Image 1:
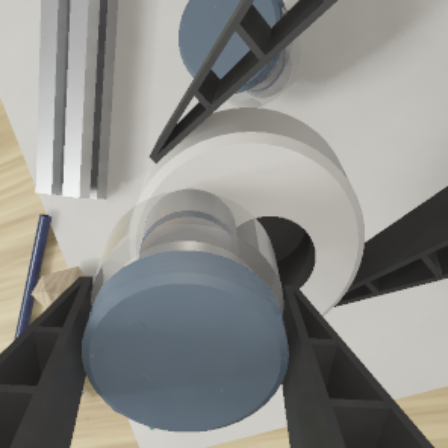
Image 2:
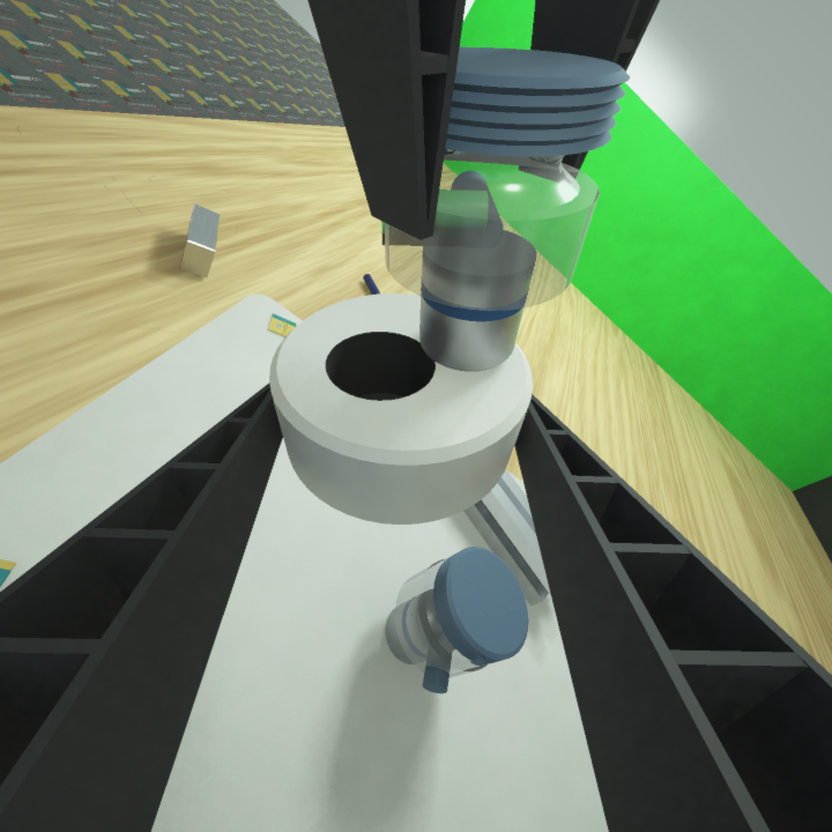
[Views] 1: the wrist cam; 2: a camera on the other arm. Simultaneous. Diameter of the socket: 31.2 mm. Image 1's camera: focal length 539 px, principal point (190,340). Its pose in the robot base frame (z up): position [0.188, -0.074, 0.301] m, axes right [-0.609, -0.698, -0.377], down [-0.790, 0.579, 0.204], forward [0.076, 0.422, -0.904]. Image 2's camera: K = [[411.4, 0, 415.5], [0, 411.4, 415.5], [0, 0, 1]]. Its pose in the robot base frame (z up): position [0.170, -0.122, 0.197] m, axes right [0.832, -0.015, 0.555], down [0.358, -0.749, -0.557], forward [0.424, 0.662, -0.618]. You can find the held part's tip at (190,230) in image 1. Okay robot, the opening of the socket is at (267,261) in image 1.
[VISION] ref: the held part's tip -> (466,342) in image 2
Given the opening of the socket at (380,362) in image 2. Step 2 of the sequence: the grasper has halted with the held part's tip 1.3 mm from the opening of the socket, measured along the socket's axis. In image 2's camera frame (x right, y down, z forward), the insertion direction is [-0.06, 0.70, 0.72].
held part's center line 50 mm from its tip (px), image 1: (186,325)
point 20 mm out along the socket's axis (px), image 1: (271,293)
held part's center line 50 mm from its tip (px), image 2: (493,150)
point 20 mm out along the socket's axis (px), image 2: (380,299)
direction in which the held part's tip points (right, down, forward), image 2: [-0.03, 0.69, 0.72]
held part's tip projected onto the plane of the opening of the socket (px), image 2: (465,346)
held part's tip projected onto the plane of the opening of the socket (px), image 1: (190,228)

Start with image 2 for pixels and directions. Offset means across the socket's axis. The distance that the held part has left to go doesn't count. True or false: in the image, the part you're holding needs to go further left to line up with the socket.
True

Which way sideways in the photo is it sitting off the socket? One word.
right

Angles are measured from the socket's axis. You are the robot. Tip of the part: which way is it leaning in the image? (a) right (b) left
a

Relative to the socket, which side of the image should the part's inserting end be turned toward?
Left

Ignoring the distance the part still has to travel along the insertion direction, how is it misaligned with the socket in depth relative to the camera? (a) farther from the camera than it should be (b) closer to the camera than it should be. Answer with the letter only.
a

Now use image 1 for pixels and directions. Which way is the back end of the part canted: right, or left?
It's canted right.

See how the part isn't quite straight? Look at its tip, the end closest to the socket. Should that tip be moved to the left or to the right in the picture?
Right

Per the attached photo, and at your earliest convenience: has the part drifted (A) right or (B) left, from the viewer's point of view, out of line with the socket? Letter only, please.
B

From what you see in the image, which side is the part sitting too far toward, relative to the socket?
The left
